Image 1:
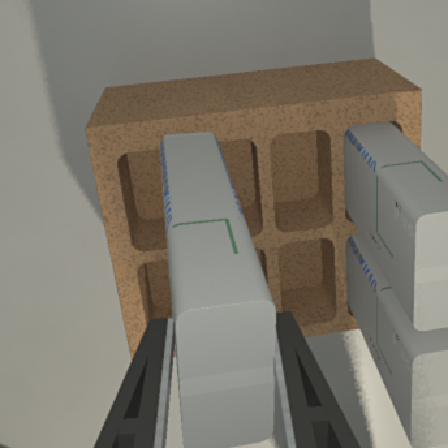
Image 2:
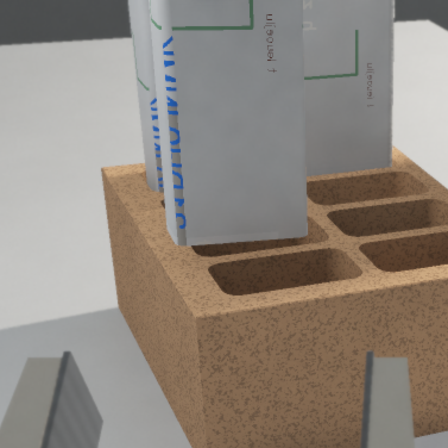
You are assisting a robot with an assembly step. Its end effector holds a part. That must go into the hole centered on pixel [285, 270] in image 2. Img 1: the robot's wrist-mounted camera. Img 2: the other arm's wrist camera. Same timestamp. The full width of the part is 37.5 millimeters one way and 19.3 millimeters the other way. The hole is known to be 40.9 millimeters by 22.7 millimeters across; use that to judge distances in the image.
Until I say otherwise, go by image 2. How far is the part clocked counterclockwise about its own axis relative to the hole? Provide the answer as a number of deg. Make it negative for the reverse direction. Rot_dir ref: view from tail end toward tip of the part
-4
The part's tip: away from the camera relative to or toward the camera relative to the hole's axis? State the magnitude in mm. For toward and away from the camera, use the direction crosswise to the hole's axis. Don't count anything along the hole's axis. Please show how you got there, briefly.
Image 2: tip at (237, 231), hole at (285, 270)
Image 1: tip at (190, 182), hole at (155, 201)
Let g be the gap along the axis, d the offset away from image 2's camera, and s the offset to the right in image 2
s ≈ -13.0 mm
In image 2 it looks 11.3 mm out along the axis: 0.91 g + 0.41 d + 0.01 s = 11.3
In image 1 it looks 11.2 mm across the axis (right is positive): 1.0 d - 0.05 s = 11.2
Solving: g = 7.8 mm, d = 10.5 mm
=> away, 10.5 mm
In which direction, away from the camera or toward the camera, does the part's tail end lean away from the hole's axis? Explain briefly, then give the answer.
If it were straight, the part would be seen about 68° from end-on
It's seen about 72° from end-on
Its tail end leans 72 - 68 = 4° away from the camera, so its tip points toward the camera
=> away
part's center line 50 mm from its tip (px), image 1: (207, 269)
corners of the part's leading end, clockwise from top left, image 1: (159, 135), (216, 131), (219, 226), (165, 232)
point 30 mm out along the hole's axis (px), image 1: (150, 246)
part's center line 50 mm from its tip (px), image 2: (228, 48)
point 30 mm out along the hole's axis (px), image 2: (281, 167)
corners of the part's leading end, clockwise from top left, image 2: (165, 225), (293, 217), (310, 236), (176, 246)
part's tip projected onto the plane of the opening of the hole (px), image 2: (239, 256)
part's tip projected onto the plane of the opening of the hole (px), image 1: (190, 173)
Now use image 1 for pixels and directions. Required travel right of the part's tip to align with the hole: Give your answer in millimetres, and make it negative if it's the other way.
-12.0
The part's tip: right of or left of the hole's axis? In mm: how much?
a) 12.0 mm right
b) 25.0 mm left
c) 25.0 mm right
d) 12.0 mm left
a
